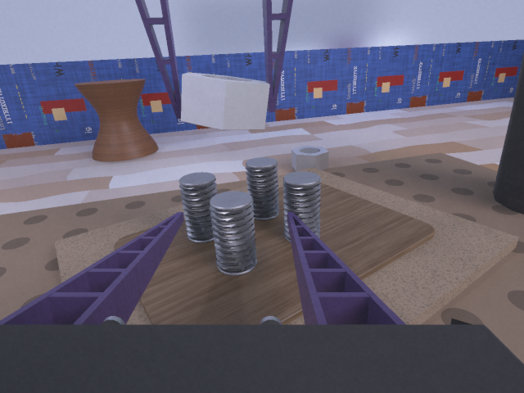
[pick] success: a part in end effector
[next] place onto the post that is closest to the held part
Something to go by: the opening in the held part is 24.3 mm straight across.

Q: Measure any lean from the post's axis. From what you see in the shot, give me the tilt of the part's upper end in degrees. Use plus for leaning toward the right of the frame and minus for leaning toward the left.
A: 9°
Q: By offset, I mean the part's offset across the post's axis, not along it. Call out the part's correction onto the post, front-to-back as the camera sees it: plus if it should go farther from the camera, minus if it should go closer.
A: -2.1 mm
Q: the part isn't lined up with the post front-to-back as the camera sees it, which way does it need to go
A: forward, toward the camera
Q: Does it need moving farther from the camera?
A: No.
